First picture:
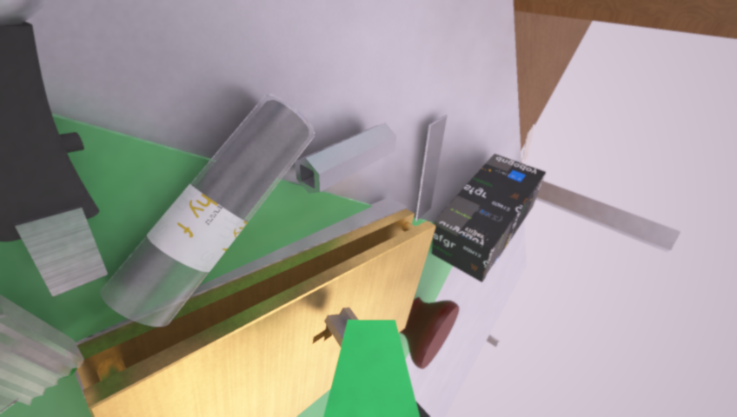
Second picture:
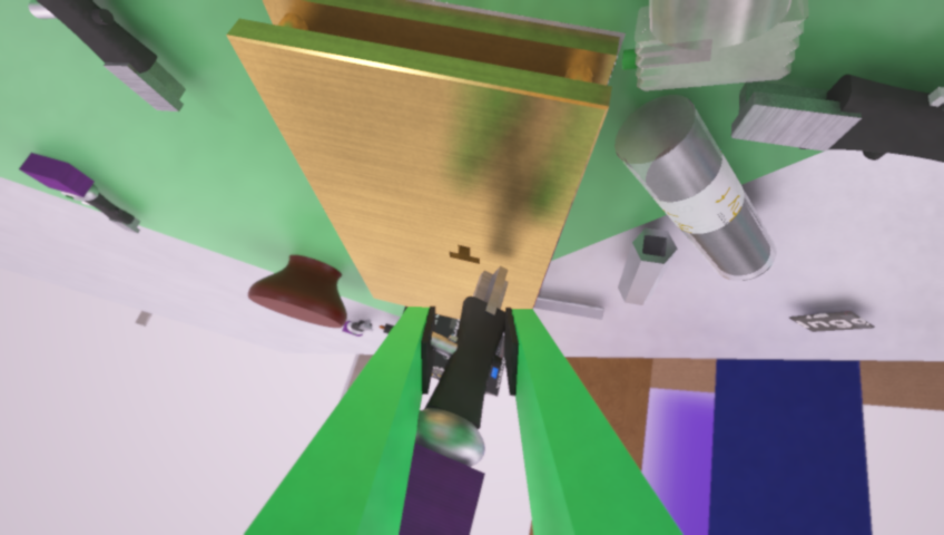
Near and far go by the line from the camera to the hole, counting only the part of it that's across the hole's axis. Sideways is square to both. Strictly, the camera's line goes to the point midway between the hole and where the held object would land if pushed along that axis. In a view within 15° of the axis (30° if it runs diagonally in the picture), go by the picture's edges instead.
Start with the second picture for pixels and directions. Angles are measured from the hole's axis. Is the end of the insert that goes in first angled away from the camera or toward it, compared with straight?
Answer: away
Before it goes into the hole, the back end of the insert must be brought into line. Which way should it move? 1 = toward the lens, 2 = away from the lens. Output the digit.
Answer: 2
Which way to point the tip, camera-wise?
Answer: Toward the camera.
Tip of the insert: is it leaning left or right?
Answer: Right.
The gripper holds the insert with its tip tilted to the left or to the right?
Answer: The tip is tilted to the right.
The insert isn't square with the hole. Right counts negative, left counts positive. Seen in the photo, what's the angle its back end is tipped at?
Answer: 3°
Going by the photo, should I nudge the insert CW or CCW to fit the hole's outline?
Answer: Nudge it 20° CCW.
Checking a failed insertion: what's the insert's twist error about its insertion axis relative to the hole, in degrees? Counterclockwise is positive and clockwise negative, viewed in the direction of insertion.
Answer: -20°
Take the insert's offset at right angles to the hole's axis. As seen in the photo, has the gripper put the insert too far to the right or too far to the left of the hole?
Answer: It has put it too far to the right.
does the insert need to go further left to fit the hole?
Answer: yes
